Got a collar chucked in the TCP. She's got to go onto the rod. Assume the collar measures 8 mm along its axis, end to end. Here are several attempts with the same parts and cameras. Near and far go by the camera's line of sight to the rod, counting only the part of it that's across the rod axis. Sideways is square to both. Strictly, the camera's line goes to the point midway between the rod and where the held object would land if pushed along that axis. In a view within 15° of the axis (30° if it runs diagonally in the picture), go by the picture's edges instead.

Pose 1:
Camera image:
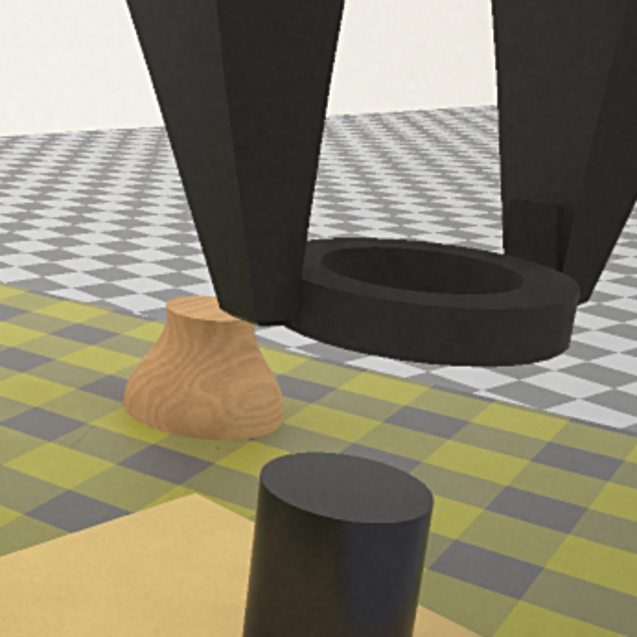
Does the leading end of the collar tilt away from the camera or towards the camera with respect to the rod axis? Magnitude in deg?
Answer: 0 degrees

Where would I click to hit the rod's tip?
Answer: (345, 485)

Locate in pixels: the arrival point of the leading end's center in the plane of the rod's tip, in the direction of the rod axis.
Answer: (386, 490)

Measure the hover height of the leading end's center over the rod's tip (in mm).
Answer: 27.0 mm

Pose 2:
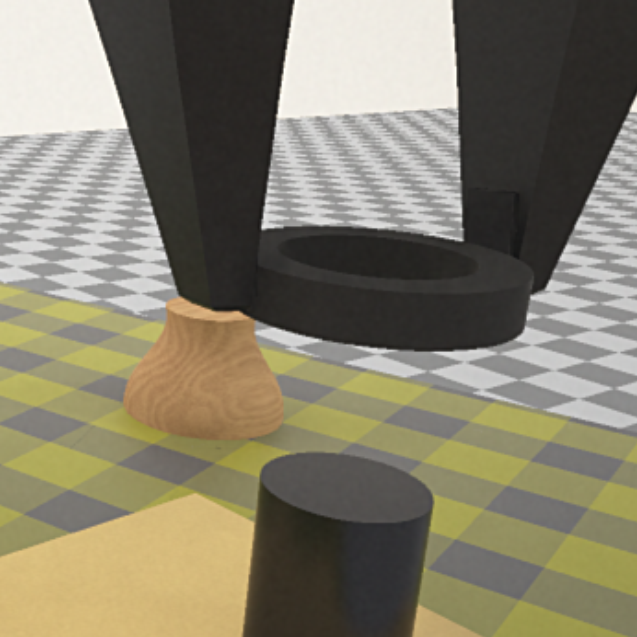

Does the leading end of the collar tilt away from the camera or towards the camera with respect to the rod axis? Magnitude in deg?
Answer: 0 degrees

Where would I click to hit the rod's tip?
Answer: (345, 485)

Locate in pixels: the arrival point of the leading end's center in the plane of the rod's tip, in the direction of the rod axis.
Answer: (345, 485)

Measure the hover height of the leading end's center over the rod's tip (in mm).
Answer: 28.4 mm

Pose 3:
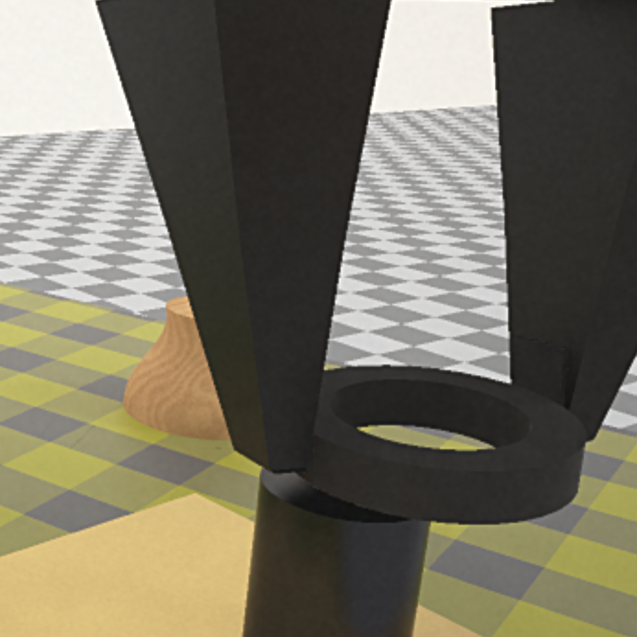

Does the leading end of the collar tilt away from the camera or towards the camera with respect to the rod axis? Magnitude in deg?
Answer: Away, 1 degree

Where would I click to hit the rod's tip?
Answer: (345, 485)

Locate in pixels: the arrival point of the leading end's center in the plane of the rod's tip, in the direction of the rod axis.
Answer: (416, 497)

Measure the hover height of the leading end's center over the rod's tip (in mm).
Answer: 5.9 mm

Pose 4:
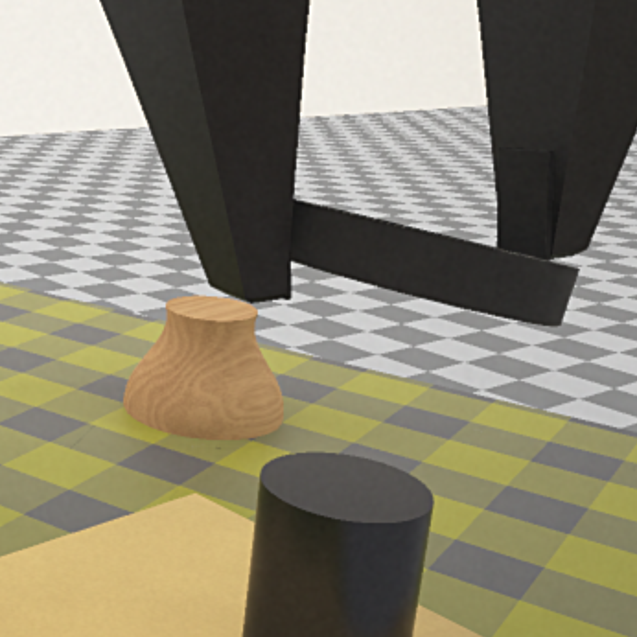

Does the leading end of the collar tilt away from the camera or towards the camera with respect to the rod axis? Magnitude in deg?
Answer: Towards, 10 degrees

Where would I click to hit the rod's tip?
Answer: (345, 485)

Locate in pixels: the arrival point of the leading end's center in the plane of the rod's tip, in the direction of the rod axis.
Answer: (369, 503)

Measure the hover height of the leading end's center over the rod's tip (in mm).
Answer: 33.8 mm
